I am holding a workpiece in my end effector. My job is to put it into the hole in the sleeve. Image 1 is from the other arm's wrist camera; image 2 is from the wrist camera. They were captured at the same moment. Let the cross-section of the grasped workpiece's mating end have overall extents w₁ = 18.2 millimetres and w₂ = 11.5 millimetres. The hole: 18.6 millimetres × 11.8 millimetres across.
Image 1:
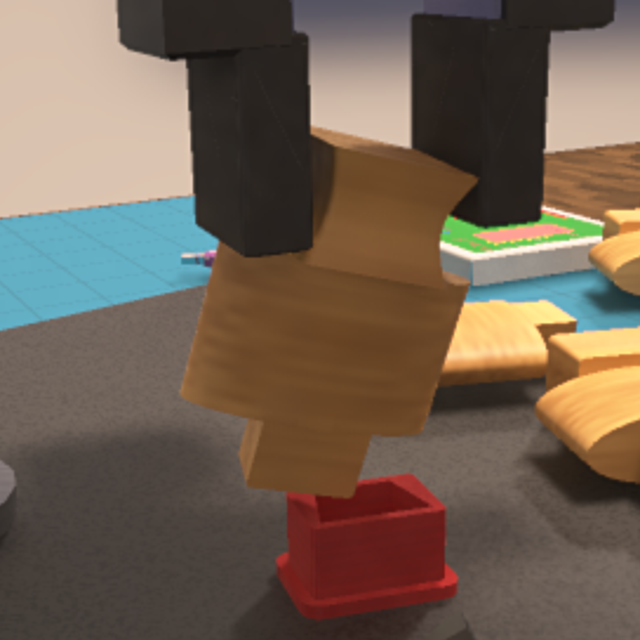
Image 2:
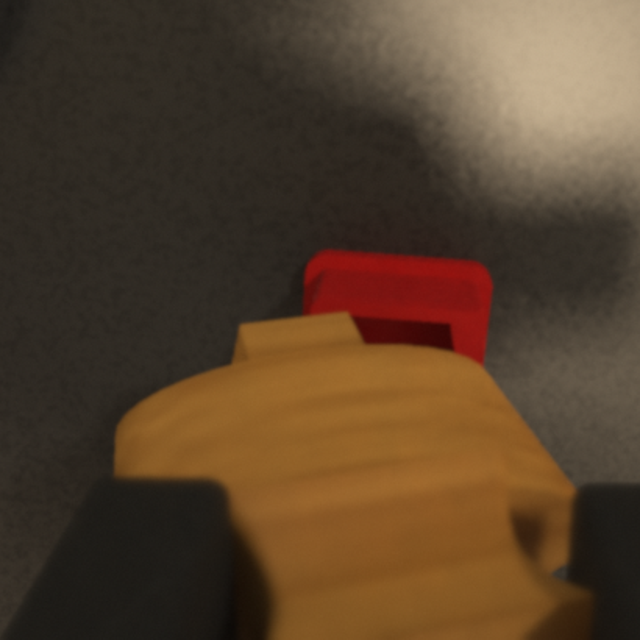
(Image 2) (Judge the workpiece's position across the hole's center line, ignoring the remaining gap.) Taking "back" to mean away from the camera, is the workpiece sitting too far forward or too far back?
too far forward
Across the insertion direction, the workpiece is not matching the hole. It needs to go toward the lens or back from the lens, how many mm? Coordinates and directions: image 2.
Back from the lens, 1.1 mm.
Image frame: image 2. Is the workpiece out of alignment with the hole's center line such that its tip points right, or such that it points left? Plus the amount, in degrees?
17 degrees left
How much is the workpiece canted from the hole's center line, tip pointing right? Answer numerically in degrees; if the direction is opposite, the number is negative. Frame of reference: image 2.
-17
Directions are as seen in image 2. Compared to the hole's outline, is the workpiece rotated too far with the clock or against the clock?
against
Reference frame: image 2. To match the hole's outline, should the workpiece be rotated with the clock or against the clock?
with
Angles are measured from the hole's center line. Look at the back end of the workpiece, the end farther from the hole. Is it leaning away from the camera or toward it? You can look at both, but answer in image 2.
Away
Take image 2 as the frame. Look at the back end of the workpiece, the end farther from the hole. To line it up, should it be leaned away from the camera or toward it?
Toward it
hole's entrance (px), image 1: (364, 499)
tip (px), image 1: (286, 477)
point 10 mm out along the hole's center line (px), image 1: (363, 441)
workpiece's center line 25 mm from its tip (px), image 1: (330, 327)
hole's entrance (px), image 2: (394, 362)
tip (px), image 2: (295, 358)
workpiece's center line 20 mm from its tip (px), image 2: (329, 455)
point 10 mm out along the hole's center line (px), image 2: (394, 399)
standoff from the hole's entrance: 4.9 mm
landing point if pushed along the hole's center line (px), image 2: (299, 342)
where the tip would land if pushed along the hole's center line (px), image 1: (287, 506)
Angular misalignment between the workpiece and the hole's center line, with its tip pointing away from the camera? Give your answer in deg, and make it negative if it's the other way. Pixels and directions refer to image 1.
-2
